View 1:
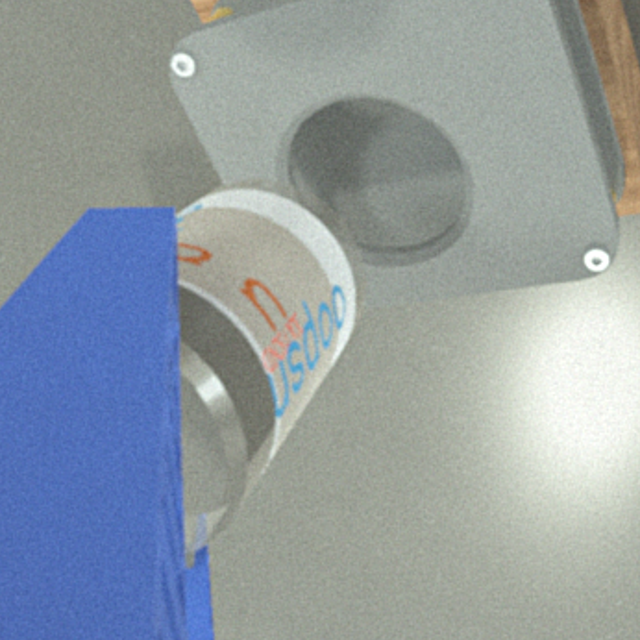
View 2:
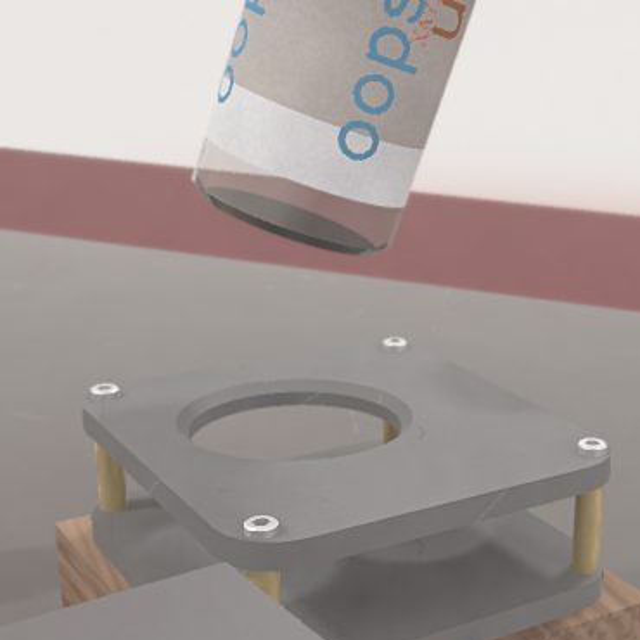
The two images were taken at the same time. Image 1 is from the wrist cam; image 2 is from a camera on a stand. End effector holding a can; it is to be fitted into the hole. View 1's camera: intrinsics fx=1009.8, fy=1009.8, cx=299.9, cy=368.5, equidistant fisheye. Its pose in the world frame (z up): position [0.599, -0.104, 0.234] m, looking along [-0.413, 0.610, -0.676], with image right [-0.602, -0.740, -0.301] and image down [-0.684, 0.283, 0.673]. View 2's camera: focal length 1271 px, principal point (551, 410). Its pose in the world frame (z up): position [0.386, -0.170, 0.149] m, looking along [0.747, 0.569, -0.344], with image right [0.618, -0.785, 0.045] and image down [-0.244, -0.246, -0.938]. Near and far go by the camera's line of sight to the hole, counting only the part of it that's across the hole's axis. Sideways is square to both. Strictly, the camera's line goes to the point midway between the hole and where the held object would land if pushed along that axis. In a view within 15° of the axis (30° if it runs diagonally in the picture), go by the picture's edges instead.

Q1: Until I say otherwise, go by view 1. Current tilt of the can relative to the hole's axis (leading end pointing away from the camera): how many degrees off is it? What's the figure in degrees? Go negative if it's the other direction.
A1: 18
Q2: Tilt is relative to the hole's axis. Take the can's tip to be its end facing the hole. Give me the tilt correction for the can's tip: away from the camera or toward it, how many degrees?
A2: Toward the camera, 18°
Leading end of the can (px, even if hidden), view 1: (270, 273)
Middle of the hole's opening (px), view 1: (372, 184)
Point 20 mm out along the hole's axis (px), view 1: (347, 240)
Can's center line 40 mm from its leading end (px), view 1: (186, 361)
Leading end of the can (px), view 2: (290, 220)
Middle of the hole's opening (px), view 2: (296, 416)
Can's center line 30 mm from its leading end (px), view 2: (342, 61)
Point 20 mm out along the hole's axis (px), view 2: (293, 311)
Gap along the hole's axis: 3.4 cm
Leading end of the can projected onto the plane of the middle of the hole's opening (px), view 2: (294, 396)
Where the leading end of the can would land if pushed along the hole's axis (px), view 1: (322, 175)
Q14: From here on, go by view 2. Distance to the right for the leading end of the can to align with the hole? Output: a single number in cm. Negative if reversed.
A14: 0.0
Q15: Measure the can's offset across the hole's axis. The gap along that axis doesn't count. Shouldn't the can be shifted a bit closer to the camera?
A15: Yes
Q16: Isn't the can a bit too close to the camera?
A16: No
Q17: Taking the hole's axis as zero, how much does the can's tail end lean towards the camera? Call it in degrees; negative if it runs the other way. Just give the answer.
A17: -1
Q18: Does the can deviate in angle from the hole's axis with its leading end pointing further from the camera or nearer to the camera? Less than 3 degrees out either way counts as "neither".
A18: neither
